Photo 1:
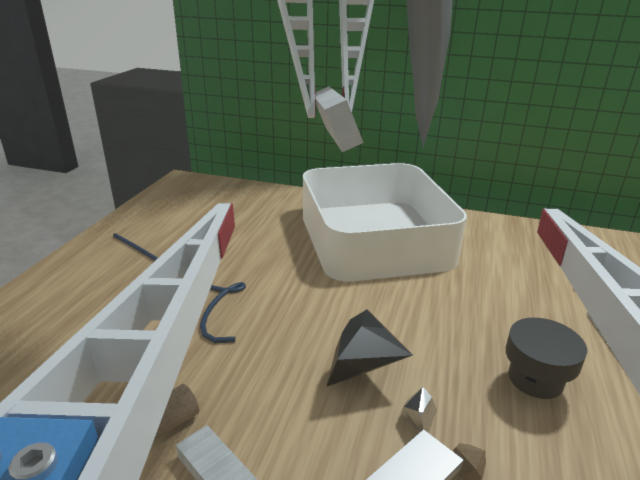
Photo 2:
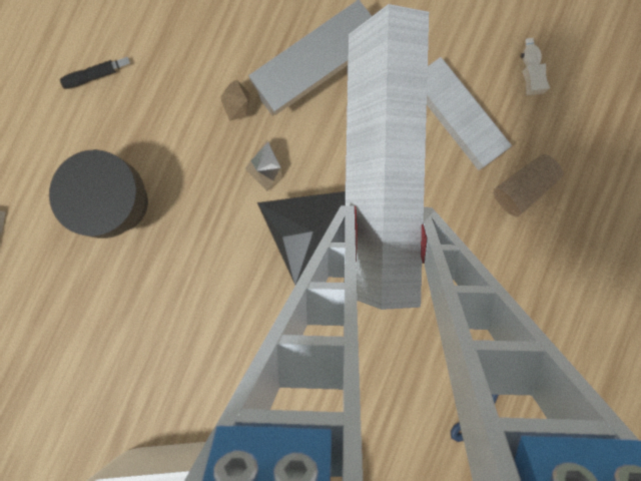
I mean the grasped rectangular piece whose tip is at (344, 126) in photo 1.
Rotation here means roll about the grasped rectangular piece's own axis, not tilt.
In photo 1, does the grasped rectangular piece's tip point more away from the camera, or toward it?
Toward
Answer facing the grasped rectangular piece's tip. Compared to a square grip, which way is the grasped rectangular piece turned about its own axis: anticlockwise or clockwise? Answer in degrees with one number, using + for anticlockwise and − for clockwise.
24
